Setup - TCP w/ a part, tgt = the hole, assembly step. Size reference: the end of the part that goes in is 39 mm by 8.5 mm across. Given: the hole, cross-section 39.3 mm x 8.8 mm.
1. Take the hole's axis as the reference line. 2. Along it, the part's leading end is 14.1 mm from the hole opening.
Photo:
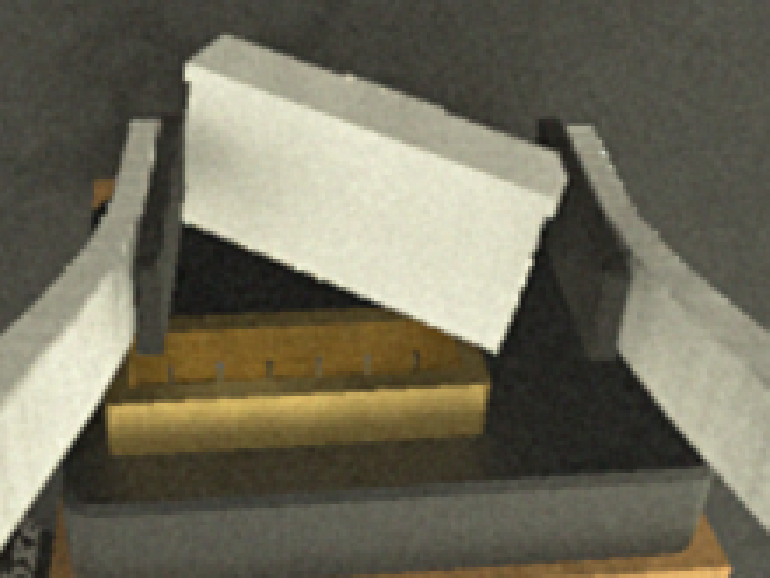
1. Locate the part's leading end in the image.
(340, 261)

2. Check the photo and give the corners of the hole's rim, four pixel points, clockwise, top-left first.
(131, 334), (447, 318), (464, 369), (129, 387)

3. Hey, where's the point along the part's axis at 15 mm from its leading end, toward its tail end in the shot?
(367, 151)

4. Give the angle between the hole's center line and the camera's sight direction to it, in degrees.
46.7°

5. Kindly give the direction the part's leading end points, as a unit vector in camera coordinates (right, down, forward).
[-0.16, 0.86, 0.48]

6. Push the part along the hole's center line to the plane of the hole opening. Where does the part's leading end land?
(335, 355)

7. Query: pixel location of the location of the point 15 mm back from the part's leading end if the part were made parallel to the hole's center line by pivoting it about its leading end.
(345, 150)

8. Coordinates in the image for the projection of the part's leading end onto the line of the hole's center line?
(297, 258)

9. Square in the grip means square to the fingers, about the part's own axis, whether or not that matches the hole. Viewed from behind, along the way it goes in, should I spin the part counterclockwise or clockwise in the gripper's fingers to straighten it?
counterclockwise

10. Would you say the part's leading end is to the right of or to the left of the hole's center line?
right

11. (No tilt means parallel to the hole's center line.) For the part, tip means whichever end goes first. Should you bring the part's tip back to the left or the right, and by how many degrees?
The right, 8.8°

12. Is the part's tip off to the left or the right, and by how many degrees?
The left, 8.8°

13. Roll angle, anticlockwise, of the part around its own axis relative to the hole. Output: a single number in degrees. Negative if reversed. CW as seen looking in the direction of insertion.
-29.5

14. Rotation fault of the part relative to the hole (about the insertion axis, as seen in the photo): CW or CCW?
CW

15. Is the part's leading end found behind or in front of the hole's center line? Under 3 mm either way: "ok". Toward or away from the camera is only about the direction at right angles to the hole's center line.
ok

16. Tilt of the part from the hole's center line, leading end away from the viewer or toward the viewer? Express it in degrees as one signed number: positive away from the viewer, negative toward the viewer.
-1.0

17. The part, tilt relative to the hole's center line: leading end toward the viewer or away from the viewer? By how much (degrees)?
toward, 1.0°
